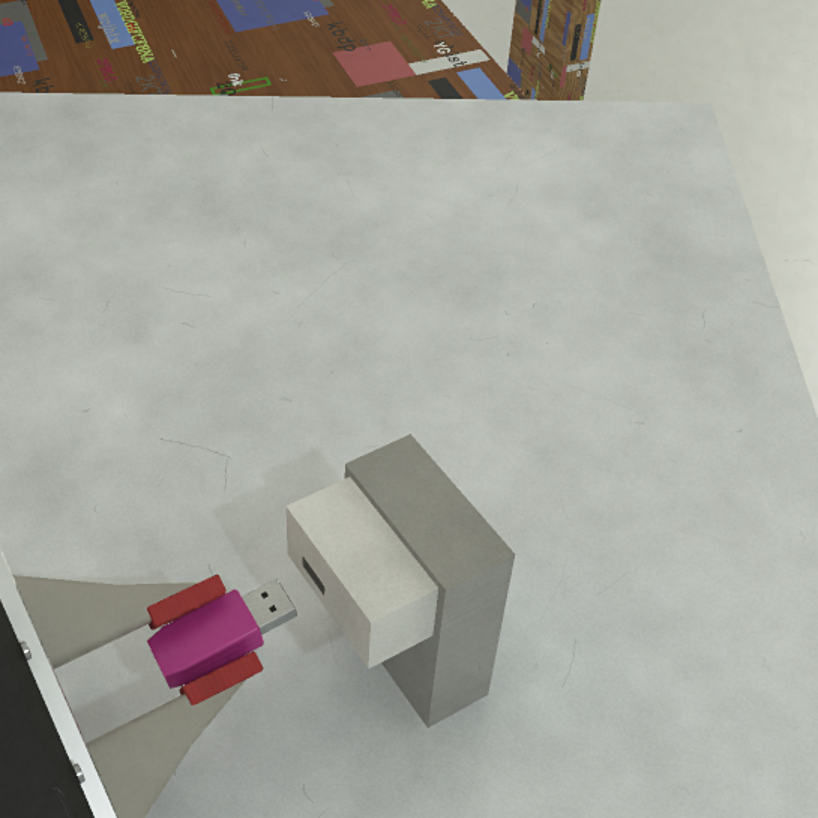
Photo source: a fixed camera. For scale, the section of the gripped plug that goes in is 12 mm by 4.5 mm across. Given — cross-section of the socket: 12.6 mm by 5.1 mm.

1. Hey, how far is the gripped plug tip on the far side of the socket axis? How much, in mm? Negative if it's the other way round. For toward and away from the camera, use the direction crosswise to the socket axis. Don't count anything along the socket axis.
+4.5
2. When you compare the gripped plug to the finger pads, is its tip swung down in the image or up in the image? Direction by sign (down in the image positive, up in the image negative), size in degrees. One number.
-1.4
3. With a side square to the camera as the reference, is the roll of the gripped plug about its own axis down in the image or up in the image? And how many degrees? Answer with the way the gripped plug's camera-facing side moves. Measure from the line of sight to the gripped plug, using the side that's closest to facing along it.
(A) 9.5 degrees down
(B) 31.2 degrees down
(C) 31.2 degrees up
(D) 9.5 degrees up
C
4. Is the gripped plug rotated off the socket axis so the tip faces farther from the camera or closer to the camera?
closer
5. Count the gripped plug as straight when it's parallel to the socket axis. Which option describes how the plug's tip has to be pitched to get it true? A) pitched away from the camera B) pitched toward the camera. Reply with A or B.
A
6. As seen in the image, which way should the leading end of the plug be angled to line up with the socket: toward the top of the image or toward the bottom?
bottom
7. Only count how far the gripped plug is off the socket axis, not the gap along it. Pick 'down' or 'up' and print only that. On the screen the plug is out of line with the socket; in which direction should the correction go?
up
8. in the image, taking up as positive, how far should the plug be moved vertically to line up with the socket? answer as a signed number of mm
+2.2 mm
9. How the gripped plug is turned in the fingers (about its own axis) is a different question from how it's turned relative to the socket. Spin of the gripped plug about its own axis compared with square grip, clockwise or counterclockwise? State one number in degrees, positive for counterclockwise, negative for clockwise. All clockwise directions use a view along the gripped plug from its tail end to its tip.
+28.8
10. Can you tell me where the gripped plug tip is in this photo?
(287, 596)
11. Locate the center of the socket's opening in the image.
(313, 575)
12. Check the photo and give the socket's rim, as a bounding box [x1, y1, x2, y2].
[302, 555, 324, 596]
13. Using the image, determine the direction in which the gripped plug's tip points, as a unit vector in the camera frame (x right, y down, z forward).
[0.88, -0.43, 0.20]
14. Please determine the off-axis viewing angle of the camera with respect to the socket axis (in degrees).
73.1 degrees
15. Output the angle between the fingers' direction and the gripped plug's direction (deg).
8.0 degrees
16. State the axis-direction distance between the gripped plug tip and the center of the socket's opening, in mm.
8.5 mm
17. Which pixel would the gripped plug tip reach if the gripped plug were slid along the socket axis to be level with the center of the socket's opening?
(312, 584)
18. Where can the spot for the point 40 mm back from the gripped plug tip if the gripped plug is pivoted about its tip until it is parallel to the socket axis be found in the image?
(162, 657)
